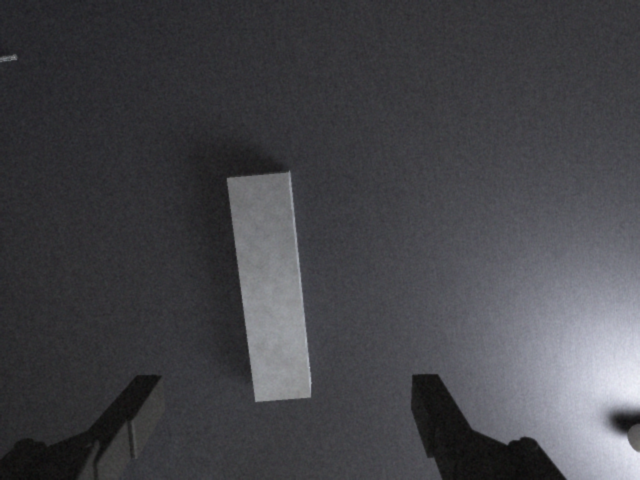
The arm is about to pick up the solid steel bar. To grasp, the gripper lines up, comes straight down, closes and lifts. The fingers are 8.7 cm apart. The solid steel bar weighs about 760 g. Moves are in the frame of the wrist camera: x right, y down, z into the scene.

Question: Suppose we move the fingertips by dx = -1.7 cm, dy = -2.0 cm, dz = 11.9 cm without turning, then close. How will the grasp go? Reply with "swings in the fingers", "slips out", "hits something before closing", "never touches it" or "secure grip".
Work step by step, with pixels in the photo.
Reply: Open fingertips: (200, 296) and (345, 296)
Their height above the table: 2.4 cm
Way in: clear.
Between the pads: nothing. They close 0.5 cm short of it.
Answer: never touches it
